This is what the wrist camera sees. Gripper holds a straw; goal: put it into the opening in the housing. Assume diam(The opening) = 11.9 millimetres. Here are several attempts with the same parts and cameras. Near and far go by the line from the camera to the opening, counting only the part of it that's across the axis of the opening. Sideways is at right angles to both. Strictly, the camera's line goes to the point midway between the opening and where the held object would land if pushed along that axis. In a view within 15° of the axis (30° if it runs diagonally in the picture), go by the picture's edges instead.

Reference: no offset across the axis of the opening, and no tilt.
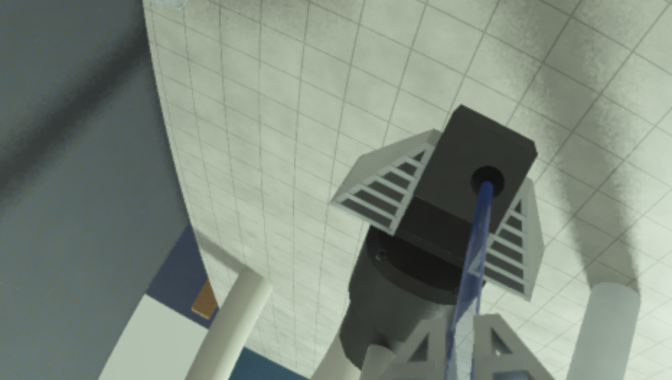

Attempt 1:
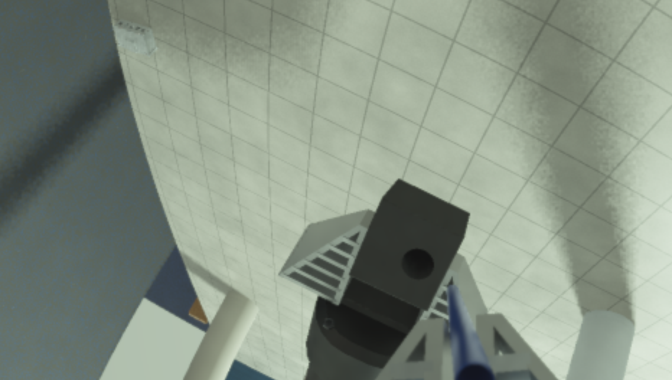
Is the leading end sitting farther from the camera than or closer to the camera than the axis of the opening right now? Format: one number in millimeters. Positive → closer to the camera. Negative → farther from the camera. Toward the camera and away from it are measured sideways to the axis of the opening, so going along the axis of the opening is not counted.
0
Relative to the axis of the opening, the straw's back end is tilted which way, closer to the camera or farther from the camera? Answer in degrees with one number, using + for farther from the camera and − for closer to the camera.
-20
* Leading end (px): (452, 290)
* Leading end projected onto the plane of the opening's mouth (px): (455, 277)

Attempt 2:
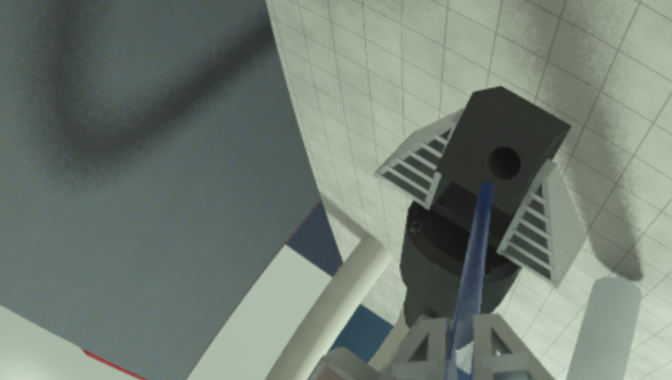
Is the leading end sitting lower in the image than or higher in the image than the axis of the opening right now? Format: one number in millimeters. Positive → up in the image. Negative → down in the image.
-6
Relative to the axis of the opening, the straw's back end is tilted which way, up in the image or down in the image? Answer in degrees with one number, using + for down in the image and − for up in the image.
0
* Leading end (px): (486, 187)
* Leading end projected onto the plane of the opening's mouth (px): (497, 180)

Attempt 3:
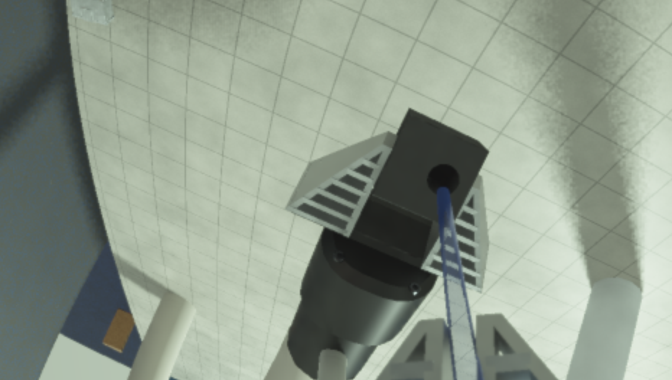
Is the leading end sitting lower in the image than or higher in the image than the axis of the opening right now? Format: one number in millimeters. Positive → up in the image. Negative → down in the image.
0
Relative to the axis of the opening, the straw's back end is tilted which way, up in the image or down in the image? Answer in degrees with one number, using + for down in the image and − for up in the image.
0
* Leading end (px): (442, 193)
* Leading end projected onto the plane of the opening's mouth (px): (439, 181)

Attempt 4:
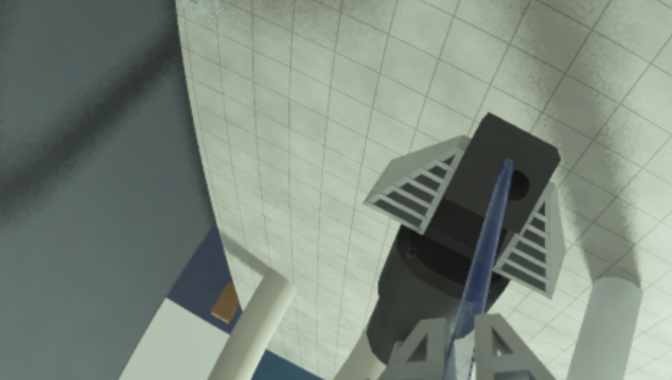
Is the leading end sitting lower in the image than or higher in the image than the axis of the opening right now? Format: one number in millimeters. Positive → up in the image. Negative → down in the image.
11
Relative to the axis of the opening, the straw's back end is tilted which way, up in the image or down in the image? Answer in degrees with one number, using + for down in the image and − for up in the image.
5
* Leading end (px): (507, 164)
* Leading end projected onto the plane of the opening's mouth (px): (510, 154)

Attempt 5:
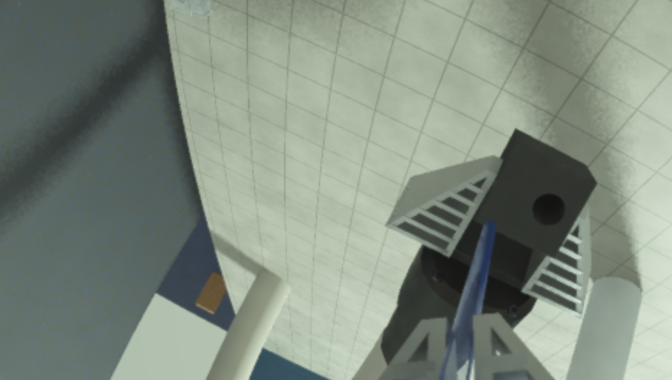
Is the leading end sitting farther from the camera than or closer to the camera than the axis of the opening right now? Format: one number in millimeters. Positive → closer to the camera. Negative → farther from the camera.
-1
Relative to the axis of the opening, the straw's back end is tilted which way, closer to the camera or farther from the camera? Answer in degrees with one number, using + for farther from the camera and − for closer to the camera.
-8
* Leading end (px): (490, 226)
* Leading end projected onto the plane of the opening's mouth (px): (491, 216)

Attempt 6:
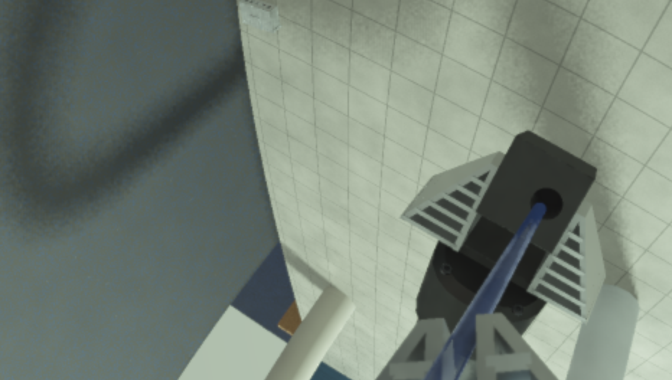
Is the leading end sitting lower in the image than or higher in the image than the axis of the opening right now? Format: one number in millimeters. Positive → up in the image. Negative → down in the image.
1
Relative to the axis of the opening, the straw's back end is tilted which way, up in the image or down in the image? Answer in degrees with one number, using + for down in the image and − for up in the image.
0
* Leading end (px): (539, 208)
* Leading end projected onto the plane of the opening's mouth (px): (545, 200)

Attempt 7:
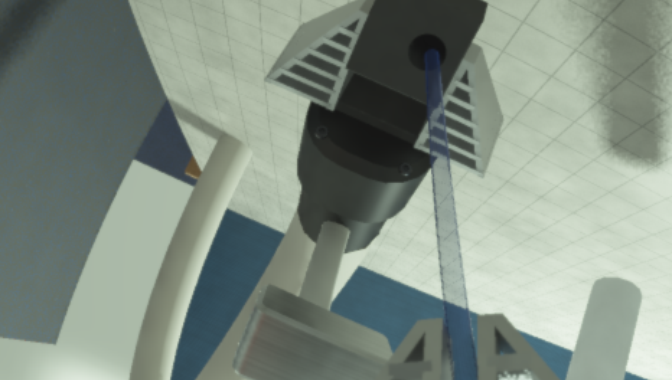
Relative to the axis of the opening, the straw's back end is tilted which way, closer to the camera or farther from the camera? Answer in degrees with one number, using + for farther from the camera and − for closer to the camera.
5
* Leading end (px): (431, 55)
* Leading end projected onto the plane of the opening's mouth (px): (433, 53)
